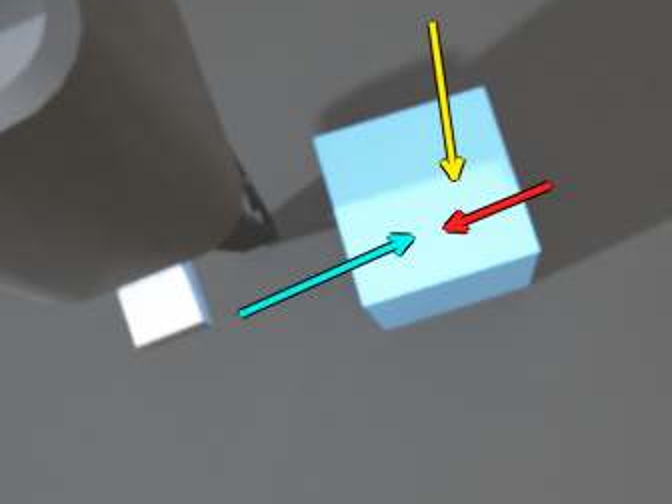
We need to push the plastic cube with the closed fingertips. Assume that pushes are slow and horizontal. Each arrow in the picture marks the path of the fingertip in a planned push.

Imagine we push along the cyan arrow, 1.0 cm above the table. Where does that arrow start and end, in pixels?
From (241, 313) to (409, 238)

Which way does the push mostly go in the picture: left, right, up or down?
right

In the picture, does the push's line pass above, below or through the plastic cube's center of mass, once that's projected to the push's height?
Through it

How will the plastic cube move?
It slides along with almost no turn.
